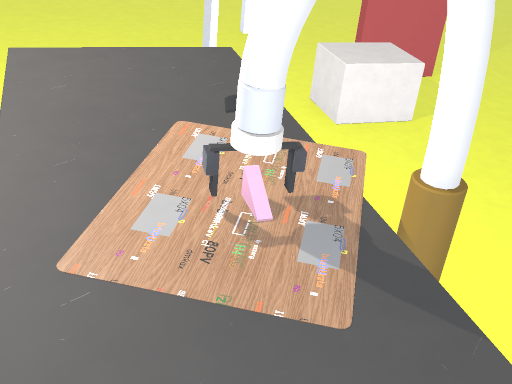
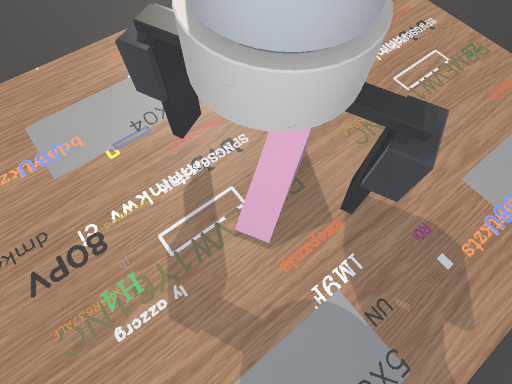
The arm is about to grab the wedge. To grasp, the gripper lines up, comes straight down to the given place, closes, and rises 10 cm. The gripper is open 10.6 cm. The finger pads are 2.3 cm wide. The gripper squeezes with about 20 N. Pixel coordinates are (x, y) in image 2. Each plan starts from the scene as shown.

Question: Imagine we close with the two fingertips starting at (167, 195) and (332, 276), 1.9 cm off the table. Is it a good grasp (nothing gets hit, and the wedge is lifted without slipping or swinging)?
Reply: No

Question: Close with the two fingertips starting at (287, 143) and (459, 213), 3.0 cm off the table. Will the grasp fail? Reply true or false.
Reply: true

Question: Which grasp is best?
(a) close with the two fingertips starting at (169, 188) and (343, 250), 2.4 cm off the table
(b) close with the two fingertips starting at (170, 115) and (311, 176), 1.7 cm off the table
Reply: (b)

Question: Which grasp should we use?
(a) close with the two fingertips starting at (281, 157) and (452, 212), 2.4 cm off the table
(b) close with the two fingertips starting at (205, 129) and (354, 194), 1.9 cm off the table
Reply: (b)

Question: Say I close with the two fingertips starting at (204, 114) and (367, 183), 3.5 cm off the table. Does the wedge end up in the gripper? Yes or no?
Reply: Yes

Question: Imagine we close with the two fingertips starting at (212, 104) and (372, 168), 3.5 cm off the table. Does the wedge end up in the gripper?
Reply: Yes.

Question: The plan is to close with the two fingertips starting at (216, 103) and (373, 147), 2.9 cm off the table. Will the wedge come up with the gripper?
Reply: Yes

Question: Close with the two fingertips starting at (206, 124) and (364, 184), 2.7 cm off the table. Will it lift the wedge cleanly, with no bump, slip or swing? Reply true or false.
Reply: true
